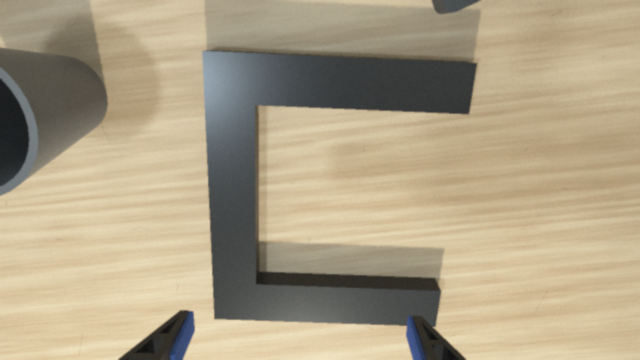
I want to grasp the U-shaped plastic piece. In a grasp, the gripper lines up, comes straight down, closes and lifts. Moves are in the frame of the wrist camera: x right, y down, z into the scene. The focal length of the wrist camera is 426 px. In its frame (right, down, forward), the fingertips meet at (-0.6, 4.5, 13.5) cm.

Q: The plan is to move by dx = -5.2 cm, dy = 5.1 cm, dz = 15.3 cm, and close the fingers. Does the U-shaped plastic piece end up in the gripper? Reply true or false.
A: false

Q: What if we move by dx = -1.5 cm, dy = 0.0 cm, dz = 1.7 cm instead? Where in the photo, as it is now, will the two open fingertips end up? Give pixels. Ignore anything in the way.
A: (165, 304) and (354, 309)

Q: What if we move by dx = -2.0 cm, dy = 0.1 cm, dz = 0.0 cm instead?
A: (129, 323) and (342, 328)
